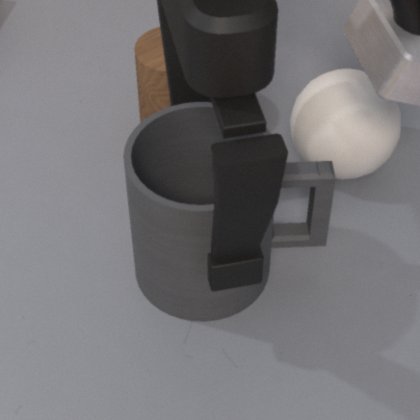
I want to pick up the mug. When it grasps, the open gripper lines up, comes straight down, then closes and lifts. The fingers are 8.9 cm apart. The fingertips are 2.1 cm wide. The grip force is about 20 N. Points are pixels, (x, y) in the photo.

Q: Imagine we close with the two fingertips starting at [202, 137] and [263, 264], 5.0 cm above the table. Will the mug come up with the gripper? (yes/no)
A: yes
